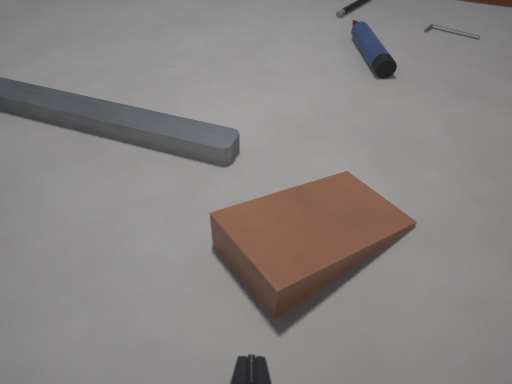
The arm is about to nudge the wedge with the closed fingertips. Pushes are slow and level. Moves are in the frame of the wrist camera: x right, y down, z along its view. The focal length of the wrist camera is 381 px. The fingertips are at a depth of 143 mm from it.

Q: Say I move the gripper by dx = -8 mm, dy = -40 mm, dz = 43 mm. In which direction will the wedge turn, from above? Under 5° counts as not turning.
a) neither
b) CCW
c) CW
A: c

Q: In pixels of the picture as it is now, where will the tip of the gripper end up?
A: (236, 245)

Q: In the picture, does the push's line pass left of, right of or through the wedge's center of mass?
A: Left of it

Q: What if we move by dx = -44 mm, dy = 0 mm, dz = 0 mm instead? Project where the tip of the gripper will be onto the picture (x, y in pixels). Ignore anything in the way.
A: (134, 367)

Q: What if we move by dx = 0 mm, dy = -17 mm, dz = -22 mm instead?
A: (250, 345)

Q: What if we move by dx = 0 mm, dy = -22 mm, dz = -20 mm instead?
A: (250, 329)
